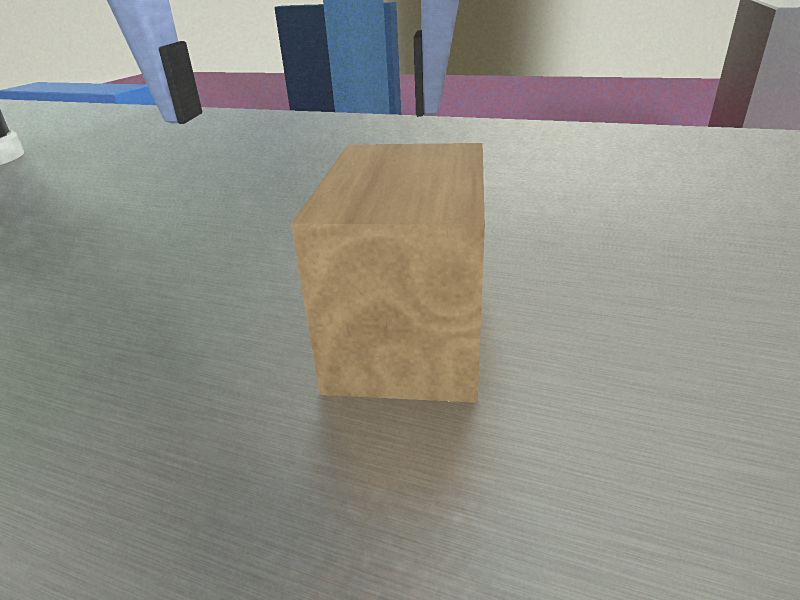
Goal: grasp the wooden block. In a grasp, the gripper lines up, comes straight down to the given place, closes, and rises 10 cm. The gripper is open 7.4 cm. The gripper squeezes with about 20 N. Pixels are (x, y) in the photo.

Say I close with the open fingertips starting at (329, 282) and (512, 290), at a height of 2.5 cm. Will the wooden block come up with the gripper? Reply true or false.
true
